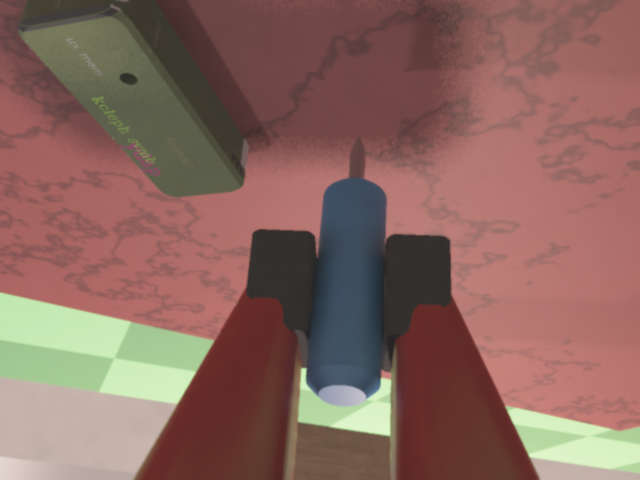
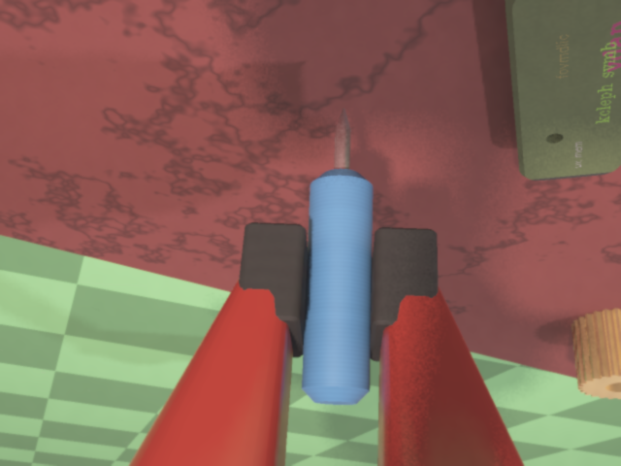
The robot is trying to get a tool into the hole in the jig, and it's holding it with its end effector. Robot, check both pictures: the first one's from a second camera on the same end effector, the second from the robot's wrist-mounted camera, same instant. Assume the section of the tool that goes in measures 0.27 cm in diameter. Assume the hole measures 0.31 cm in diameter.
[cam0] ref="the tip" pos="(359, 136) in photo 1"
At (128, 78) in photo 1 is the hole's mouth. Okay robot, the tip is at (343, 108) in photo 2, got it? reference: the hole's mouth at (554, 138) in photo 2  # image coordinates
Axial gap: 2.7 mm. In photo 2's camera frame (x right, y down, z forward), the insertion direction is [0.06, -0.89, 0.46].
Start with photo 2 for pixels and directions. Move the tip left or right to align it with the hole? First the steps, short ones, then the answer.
Tip at (343, 108), hole at (554, 138)
Gap along the axis ≈ 2.7 mm
Pushed straight in, it lands at (344, 96)
Its miss has a component of 208.5 px left
Scale that way ≈ 5.63 px/mm
Offset = 208.5 / 5.63 = 37.0 mm
So: Right

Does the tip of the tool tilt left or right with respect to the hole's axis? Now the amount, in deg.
Right, 1 degree

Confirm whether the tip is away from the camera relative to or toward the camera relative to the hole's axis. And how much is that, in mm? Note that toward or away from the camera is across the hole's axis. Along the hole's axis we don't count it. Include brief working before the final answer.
Photo 2: tip at (343, 108), hole at (554, 138)
Photo 1: tip at (359, 136), hole at (128, 78)
Let g be the gap along the axis, d the offset away from photo 2's camera, and s the offset to the right in photo 2
s ≈ -37.0 mm
In photo 2 it looks -10.1 mm out along the axis: 0.83 g + 0.55 d + 0.08 s = -10.1
In photo 1 it looks -0.4 mm out along the axis: 0.8 g - 0.51 d + 0.3 s = -0.4
Solving: g = 2.6 mm, d = -16.9 mm
So: Toward, 16.9 mm

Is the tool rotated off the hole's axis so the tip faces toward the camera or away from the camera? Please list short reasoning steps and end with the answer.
If it were straight, the tool would be seen about 53° from end-on
It's seen about 63° from end-on
Its tail end leans 63 - 53 = 10° away from the camera, so its tip points toward the camera
So: Toward
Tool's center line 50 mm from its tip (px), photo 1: (342, 395)
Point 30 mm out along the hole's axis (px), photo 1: (94, 236)
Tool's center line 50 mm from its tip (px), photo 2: (335, 401)
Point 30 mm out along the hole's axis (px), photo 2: (570, 287)
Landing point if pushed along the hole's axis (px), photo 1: (359, 124)

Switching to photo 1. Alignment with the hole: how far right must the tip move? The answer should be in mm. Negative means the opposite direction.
-40.6
